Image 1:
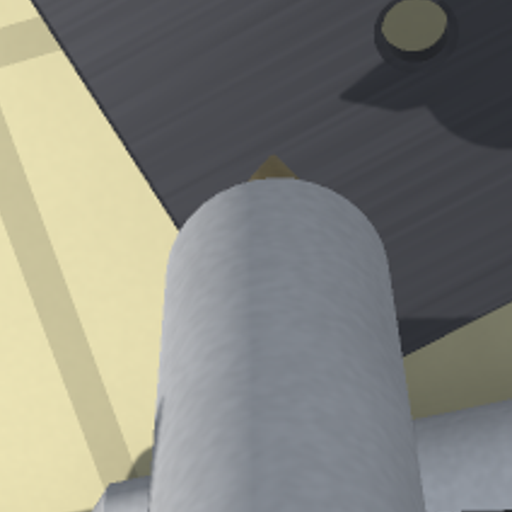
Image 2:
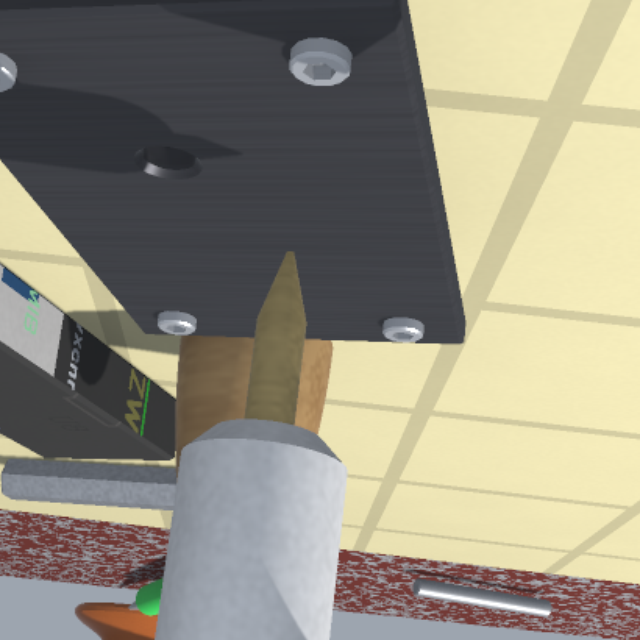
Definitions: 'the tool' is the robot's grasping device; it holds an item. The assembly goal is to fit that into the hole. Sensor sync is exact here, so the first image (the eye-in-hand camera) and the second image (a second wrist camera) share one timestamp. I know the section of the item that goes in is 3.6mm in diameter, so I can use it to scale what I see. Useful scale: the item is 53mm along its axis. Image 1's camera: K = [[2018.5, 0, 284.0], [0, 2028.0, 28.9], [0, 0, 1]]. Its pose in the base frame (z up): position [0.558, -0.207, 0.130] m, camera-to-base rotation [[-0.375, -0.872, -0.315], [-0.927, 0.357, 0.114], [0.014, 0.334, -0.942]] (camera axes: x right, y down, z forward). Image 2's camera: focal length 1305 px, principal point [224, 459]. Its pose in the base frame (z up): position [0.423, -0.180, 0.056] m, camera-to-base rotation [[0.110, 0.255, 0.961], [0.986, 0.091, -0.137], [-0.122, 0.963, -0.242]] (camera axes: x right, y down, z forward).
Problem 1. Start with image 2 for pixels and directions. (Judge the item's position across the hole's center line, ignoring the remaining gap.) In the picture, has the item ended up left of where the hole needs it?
No
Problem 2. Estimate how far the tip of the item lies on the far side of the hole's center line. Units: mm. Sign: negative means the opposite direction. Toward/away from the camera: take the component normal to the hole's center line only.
-3.2
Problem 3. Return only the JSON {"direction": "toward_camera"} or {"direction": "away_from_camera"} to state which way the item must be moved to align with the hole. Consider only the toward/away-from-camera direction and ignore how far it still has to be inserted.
{"direction": "away_from_camera"}
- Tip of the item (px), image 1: [273, 158]
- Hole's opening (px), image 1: [416, 33]
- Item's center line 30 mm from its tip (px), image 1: [282, 417]
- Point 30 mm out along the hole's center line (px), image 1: [462, 239]
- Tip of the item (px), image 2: [290, 252]
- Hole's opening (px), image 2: [168, 163]
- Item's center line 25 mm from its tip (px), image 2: [248, 586]
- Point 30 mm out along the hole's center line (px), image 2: [112, 542]
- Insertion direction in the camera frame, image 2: [0.12, -0.96, 0.24]
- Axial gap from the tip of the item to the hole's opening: 7.4 mm
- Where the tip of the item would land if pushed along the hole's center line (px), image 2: [301, 161]
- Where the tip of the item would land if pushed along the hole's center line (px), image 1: [272, 112]
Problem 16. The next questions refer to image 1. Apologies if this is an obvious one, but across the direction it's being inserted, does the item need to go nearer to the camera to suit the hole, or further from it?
nearer
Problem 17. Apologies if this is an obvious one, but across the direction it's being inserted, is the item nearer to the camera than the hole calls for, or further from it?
further
